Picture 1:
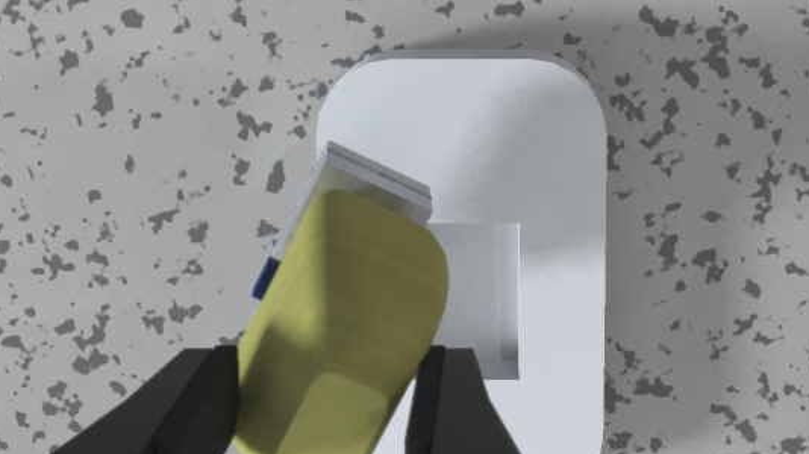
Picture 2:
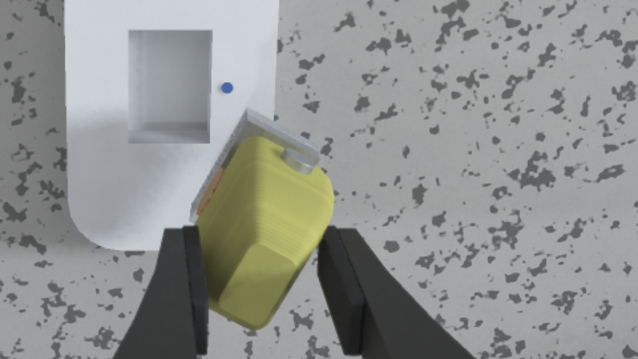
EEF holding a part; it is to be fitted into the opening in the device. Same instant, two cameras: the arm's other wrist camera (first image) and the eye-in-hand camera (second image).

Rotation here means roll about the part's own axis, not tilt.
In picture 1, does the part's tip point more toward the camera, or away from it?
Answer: Away

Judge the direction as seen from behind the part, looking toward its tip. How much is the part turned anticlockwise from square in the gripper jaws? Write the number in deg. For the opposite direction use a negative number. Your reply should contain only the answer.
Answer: -27.6

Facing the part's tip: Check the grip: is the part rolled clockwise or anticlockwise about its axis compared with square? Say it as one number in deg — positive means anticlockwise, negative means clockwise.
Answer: 27.6

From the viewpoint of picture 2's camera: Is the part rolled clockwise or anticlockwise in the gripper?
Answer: Clockwise

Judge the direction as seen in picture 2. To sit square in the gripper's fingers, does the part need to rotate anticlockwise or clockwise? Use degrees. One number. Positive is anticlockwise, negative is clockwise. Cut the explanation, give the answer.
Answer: 27.6
